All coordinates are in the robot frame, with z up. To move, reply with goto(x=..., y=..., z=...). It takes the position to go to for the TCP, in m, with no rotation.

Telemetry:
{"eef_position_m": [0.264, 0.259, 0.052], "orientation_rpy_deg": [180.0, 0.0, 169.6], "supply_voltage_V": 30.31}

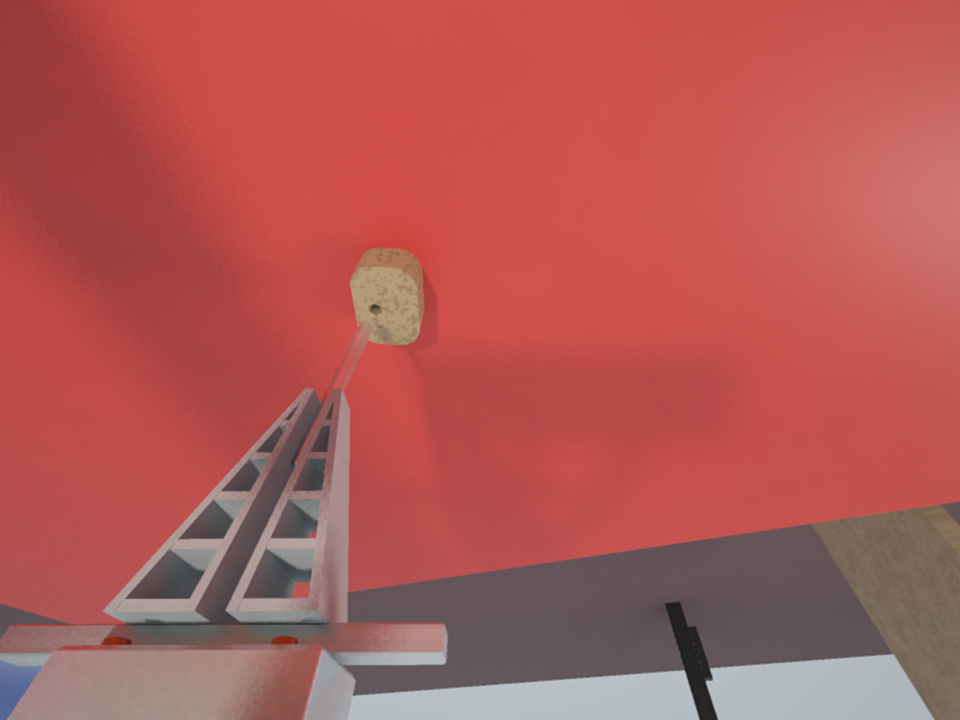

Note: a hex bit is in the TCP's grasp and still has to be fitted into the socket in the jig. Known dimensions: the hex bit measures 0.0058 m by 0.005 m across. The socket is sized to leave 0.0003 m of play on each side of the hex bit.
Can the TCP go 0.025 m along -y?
goto(x=0.264, y=0.234, z=0.052)
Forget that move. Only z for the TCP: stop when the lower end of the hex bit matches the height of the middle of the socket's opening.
goto(x=0.264, y=0.259, z=0.042)
